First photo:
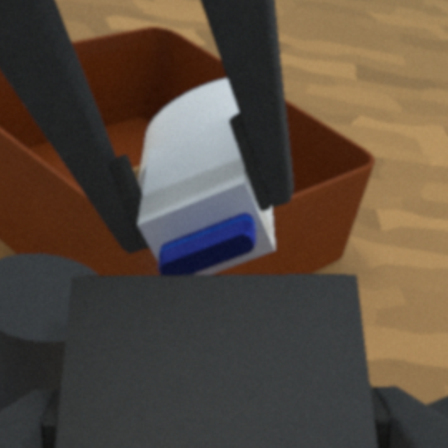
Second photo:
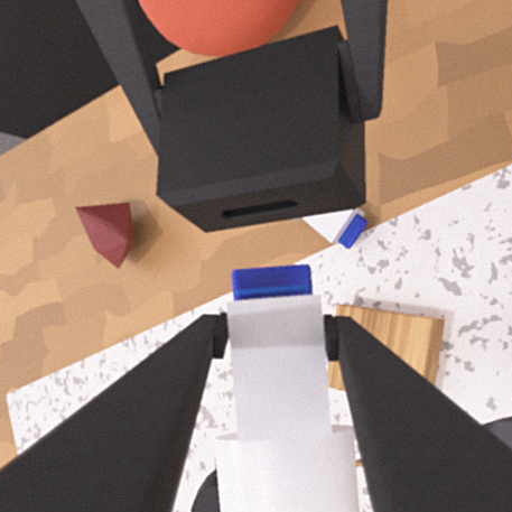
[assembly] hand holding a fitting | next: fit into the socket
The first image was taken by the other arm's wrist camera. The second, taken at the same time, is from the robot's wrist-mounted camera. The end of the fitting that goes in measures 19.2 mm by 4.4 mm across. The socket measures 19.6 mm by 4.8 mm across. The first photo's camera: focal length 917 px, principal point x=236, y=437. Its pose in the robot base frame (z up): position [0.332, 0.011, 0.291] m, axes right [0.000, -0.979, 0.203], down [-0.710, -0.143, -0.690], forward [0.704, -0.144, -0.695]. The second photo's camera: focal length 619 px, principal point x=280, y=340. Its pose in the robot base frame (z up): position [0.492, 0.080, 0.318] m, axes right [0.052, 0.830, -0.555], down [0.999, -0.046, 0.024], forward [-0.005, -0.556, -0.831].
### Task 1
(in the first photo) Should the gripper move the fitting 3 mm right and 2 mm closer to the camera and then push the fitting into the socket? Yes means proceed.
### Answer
No. Tilt the fitting's tail end 17 deg closer to the camera, pivoting on its tip. Twist it 23 deg counterclockwise, as seen from its tail end. Then make that move, and push it straight in.

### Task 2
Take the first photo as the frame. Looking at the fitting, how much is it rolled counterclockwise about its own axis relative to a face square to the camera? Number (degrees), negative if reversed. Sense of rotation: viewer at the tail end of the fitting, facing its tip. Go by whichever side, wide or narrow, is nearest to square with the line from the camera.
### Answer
-26

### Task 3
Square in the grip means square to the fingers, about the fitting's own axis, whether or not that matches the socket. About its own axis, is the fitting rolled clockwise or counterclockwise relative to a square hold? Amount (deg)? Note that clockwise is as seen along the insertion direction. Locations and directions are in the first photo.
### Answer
1 deg clockwise
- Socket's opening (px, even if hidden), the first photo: x=222, y=312
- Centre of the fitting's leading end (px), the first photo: x=206, y=258
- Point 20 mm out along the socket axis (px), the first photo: x=220, y=228
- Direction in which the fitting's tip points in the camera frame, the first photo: [0.01, 0.66, -0.75]
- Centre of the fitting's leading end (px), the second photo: x=270, y=267
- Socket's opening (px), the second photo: x=258, y=210
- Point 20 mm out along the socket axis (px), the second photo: x=257, y=289
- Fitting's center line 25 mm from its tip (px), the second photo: x=279, y=371
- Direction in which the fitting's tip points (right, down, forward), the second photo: [-0.08, -1.00, -0.05]
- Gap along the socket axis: 14 mm
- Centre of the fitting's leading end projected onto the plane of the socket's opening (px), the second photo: x=271, y=211
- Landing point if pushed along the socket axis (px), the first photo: x=206, y=319

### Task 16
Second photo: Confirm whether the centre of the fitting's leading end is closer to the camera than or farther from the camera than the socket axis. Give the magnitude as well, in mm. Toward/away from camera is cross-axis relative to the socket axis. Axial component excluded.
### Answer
0 mm

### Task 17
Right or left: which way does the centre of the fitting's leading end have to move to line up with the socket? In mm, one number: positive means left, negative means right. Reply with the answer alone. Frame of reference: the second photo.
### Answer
+3
